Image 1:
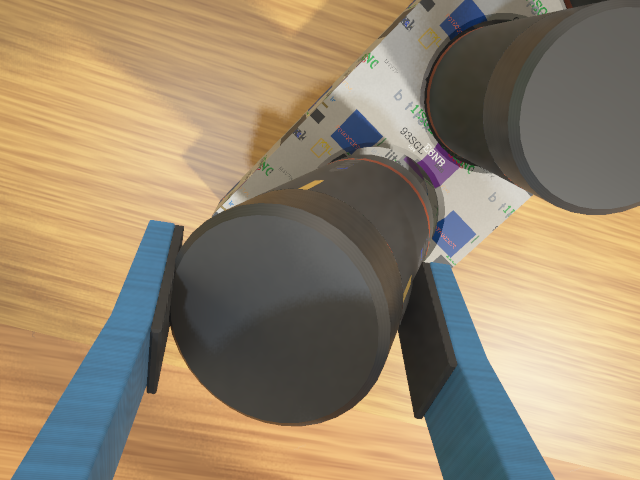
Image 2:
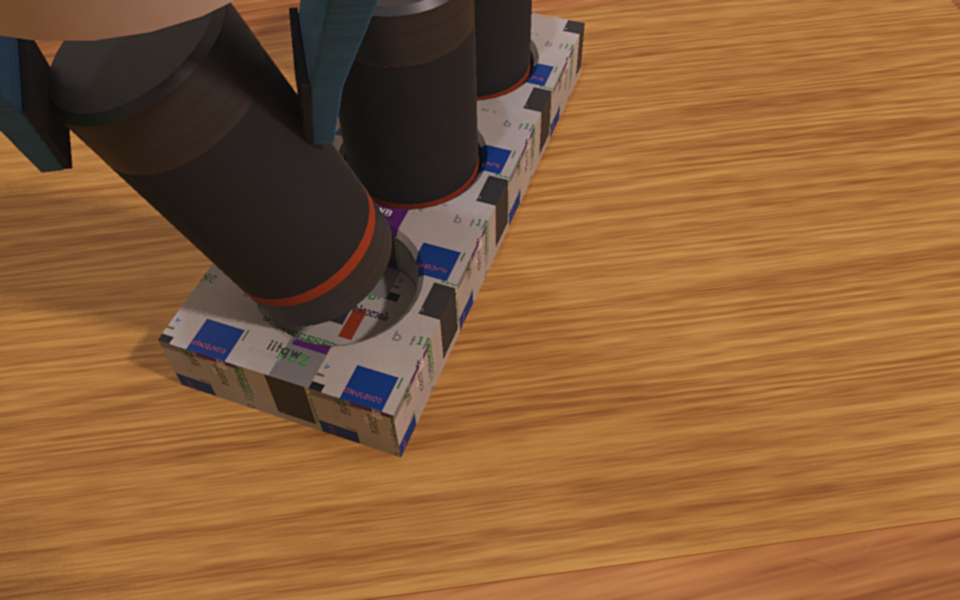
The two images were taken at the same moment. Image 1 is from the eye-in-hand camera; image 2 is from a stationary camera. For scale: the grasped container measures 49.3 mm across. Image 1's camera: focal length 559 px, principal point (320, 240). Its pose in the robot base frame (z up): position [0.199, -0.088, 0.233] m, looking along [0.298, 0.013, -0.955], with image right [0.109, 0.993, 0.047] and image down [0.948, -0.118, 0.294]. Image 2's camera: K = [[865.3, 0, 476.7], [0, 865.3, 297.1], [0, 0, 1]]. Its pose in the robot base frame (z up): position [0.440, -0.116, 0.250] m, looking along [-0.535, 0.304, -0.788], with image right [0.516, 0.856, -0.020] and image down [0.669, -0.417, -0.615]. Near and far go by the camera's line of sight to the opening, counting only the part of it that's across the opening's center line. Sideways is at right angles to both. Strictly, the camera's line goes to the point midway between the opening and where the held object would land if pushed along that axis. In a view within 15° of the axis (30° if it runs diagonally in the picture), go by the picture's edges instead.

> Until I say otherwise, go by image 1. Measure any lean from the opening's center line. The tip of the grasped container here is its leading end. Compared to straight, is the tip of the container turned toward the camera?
No
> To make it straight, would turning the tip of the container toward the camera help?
Yes
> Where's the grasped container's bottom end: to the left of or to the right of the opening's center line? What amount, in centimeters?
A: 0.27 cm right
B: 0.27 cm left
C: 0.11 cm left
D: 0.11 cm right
B
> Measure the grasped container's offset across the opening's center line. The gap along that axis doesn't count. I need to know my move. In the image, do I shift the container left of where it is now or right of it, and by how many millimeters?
Right of it, 2.7 mm
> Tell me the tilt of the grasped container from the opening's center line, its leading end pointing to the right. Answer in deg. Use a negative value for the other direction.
16
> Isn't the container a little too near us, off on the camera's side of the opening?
Yes
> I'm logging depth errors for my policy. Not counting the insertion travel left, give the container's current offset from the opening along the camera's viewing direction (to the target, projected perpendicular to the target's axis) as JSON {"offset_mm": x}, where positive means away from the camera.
{"offset_mm": -2.1}
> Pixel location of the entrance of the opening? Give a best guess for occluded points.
(371, 216)
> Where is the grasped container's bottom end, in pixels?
(365, 221)
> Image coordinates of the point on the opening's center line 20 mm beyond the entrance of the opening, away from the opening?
(379, 231)
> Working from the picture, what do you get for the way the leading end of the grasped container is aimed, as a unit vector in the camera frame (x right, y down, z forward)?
[0.28, -0.24, 0.93]
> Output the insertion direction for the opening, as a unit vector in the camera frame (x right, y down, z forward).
[-0.05, -0.29, 0.95]
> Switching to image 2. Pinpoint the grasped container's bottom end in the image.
(325, 262)
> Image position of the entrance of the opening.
(339, 277)
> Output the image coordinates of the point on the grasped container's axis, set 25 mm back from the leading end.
(286, 218)
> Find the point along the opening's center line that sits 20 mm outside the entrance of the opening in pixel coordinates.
(330, 237)
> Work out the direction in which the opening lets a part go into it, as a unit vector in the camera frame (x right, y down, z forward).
[0.02, 0.61, 0.79]
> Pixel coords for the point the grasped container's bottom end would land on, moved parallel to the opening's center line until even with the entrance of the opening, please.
(329, 279)
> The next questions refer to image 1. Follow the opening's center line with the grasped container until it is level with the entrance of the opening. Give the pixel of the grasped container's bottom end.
(363, 215)
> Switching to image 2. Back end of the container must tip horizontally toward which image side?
Right
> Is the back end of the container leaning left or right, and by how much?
Left, 19°
